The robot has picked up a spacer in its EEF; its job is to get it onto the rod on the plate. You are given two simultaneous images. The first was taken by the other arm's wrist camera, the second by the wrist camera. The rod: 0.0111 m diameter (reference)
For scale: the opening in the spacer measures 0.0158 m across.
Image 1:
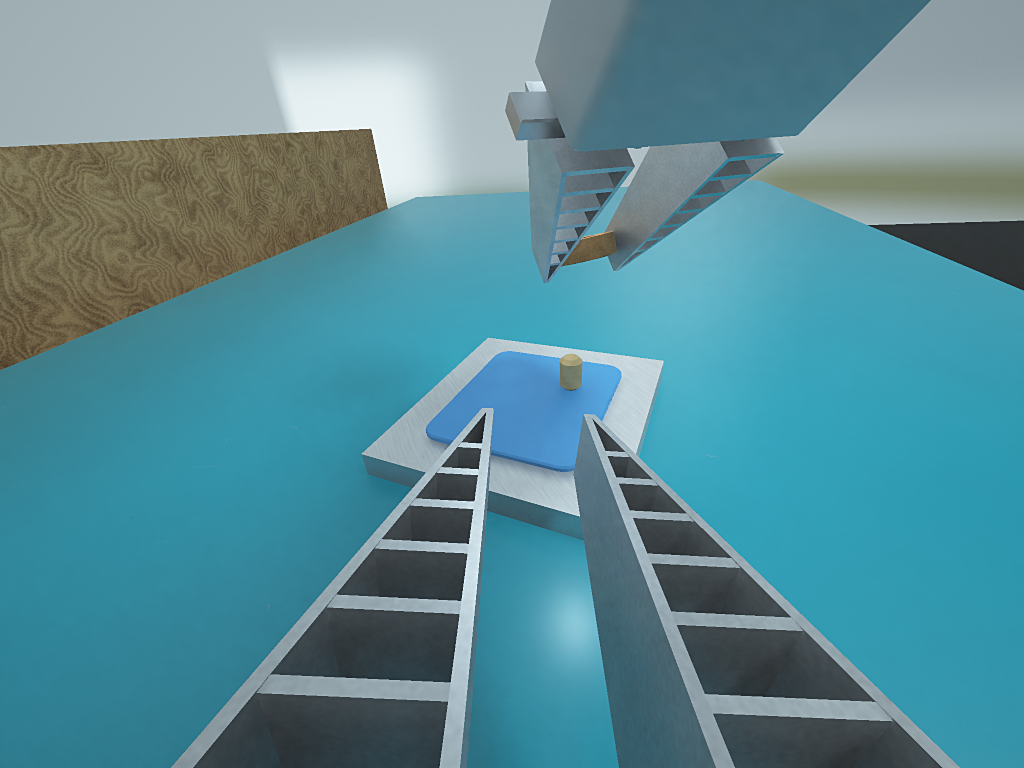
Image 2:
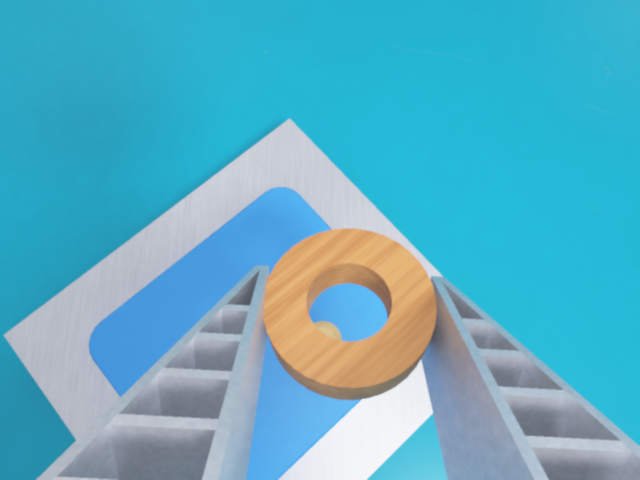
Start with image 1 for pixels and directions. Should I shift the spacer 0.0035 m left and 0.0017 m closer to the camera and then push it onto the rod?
No. Swing the spacer's tail end 10 degrees right and 11 degrees closer to the camera, pivoting on its lower end. Then make that move, and slide it straight on.
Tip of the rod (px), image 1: (571, 357)
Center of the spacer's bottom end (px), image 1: (579, 260)
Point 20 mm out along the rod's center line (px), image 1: (571, 318)
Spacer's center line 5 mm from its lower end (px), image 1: (577, 248)
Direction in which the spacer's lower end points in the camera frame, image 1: [0.22, 0.93, 0.31]
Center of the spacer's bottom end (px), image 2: (348, 318)
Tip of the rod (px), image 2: (323, 339)
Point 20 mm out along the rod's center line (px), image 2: (325, 331)
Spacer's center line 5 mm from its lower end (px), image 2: (348, 308)
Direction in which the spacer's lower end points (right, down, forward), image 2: [0.03, 0.53, 0.85]
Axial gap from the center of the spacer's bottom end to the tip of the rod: 0.0465 m
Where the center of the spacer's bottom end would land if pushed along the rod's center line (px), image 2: (336, 340)
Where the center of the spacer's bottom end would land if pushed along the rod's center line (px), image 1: (578, 355)
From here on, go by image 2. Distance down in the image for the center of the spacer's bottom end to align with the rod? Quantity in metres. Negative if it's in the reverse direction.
-0.0004
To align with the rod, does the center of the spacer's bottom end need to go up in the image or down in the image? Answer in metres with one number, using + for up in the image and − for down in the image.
0.0004
